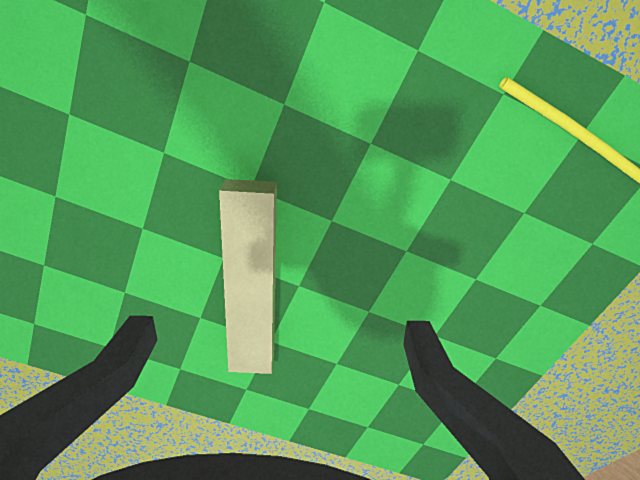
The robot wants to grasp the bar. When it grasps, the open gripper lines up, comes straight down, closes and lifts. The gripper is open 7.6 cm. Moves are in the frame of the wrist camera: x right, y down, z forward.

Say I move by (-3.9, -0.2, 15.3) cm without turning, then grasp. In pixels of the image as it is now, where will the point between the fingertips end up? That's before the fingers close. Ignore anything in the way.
(243, 278)

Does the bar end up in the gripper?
No

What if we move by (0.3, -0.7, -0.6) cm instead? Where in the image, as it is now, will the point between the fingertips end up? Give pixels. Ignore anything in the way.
(290, 310)

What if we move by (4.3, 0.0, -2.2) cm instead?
(441, 349)

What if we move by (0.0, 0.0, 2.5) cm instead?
(287, 315)

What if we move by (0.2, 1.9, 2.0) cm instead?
(291, 372)

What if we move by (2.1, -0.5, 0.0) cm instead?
(350, 312)

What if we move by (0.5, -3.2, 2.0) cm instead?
(298, 226)

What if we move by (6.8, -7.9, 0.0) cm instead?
(505, 71)
